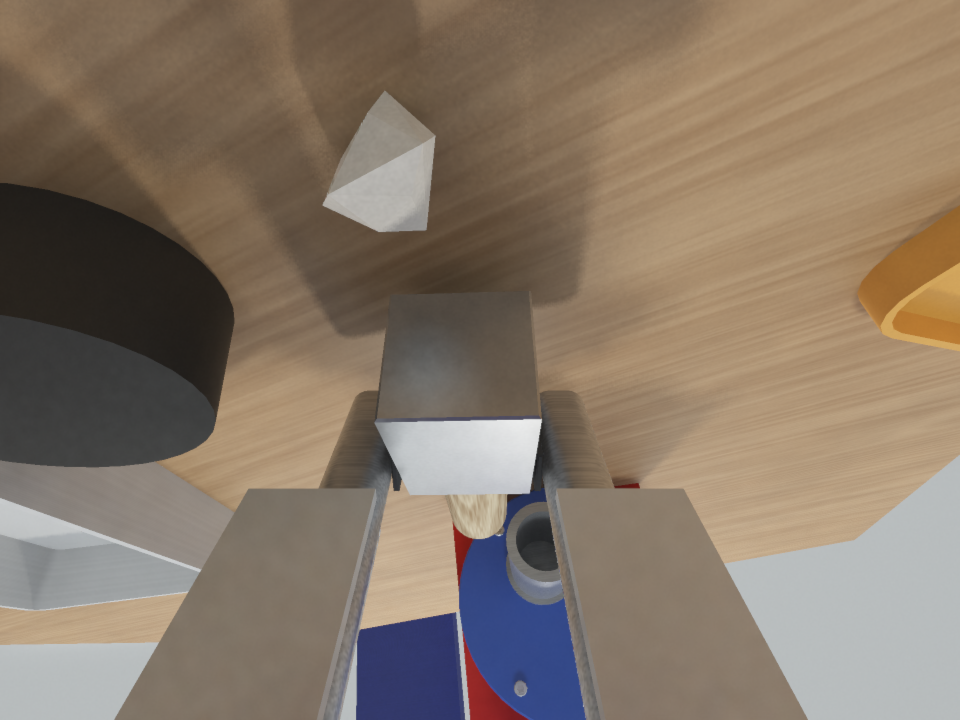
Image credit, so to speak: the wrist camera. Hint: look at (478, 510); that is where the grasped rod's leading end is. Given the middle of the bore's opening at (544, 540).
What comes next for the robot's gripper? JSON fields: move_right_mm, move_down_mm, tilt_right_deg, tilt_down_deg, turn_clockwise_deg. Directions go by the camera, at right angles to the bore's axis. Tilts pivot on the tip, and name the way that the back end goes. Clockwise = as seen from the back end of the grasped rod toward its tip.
{"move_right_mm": 23.2, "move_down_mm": 10.0, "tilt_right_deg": -3, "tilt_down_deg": 1, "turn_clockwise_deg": 0}
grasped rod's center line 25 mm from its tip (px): (475, 487)
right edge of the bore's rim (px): (573, 539)
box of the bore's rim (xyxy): [515, 511, 573, 571]
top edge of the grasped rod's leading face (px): (478, 482)
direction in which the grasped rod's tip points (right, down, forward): [0.04, 0.55, 0.84]
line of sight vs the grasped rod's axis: 16°
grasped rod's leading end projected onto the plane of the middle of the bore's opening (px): (479, 513)
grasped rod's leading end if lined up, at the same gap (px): (545, 537)
